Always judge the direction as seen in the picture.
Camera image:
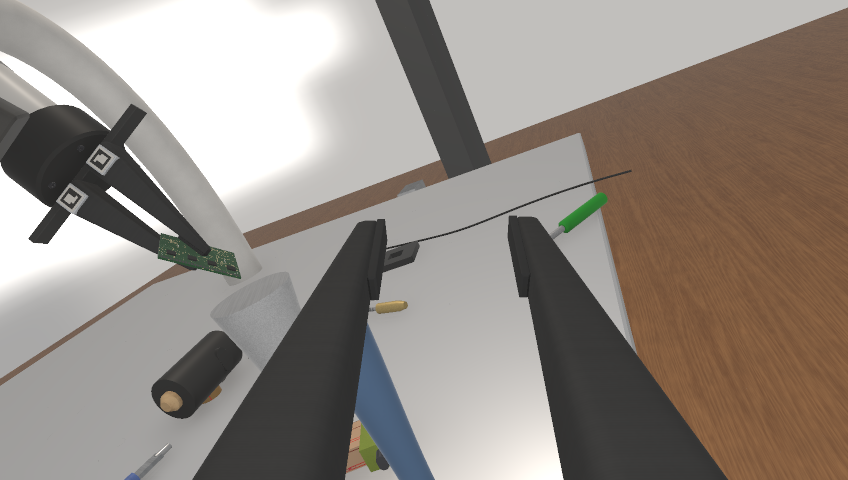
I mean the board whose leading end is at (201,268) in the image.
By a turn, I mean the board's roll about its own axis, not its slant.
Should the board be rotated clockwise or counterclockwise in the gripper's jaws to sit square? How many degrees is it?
Clockwise, 15°
